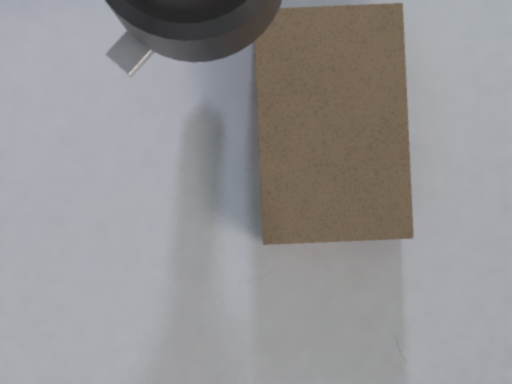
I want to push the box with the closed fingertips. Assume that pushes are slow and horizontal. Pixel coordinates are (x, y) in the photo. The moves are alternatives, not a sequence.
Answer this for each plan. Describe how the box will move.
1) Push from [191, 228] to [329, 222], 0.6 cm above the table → It slides, and turns counterclockwise by about 30° (seen from above).
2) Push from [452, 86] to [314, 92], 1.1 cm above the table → It slides, and turns counterclockwise by about 35° (seen from above).
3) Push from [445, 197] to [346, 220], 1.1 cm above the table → It slides, and turns clockwise by about 25° (seen from above).
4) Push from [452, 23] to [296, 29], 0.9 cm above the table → It slides, and turns counterclockwise by about 35° (seen from above).
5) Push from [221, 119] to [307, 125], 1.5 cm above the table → It slides along with almost no turn.
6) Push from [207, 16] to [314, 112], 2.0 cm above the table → It slides, and turns clockwise by about 20° (seen from above).
